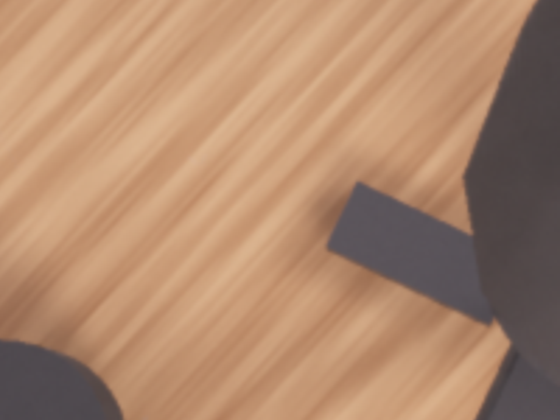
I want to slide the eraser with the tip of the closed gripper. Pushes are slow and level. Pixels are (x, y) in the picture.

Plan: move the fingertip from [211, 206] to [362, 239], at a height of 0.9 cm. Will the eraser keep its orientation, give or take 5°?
Yes
